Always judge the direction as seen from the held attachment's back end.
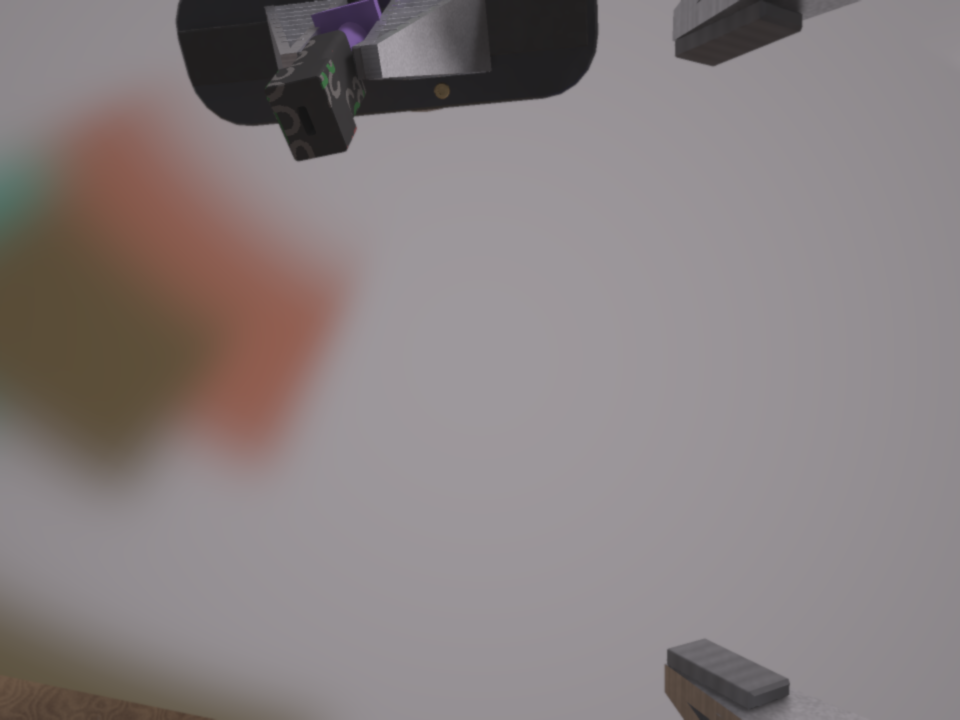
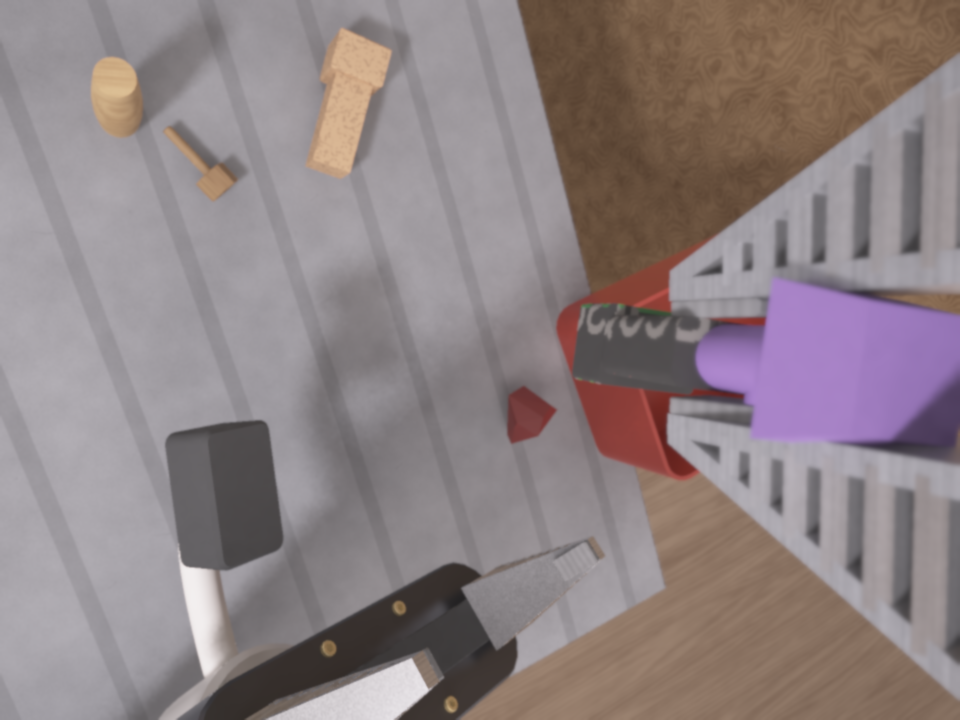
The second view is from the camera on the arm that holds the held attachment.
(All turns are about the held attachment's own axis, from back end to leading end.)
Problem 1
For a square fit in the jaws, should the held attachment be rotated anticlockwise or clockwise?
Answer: Anticlockwise

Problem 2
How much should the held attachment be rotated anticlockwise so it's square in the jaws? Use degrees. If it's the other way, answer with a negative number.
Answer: 7

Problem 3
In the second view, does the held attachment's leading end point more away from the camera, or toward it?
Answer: Away
